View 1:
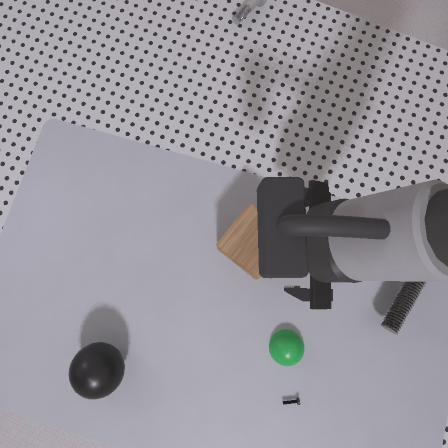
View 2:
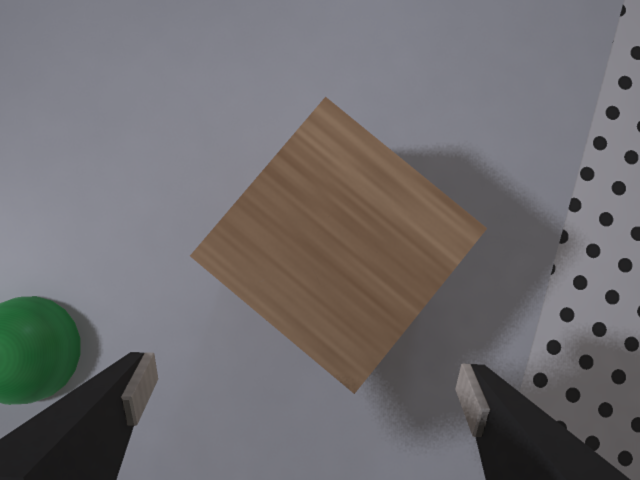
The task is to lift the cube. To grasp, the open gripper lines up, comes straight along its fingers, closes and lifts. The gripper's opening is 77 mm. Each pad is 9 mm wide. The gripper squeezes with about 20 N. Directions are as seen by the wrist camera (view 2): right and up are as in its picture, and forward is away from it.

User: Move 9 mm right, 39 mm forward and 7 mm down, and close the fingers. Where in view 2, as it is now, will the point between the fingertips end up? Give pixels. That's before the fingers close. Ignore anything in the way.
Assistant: (336, 358)

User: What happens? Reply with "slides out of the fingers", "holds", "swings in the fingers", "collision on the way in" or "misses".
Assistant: slides out of the fingers
